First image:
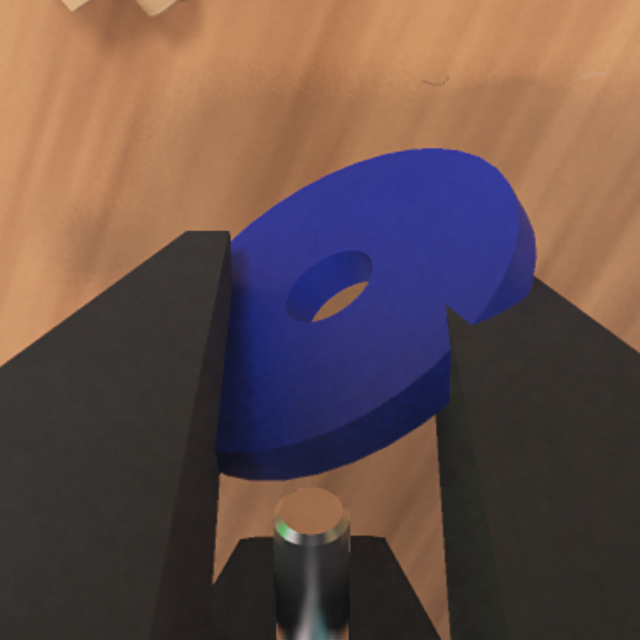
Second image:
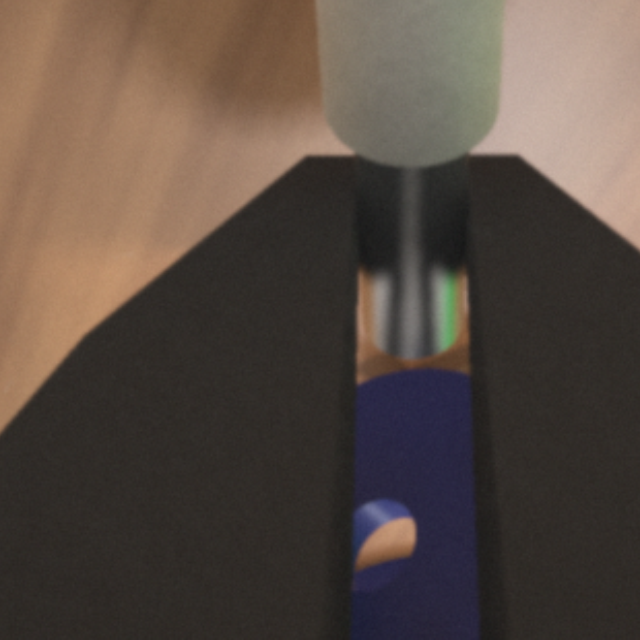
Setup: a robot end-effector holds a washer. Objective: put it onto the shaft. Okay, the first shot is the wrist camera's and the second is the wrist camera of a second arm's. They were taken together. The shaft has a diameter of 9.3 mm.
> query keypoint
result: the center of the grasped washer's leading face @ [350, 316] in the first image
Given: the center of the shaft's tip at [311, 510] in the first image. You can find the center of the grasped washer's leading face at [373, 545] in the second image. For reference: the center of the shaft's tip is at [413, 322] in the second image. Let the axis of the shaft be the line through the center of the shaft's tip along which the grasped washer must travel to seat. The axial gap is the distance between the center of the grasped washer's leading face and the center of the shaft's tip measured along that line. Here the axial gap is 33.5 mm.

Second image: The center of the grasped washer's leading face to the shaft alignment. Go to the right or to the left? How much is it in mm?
4.5 mm right
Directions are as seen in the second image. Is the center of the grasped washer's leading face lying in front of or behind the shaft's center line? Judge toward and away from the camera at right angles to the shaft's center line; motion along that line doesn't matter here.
in front
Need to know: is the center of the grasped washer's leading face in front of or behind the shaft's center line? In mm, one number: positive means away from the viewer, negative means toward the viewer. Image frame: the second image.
-4.3
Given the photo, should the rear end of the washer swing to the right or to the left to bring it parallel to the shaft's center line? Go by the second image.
left
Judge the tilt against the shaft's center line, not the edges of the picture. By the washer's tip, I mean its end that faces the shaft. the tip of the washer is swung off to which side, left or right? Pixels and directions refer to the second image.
left
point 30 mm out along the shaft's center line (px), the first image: [309, 315]
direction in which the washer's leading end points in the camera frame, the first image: [0.47, 0.74, 0.49]
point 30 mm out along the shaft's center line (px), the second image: [414, 489]
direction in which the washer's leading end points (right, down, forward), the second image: [-0.48, -0.61, -0.63]
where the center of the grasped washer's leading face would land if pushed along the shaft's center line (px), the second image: [364, 363]
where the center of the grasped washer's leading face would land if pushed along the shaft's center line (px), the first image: [348, 539]
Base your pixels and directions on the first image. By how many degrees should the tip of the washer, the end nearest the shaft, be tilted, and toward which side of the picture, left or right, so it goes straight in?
29.0° to the left
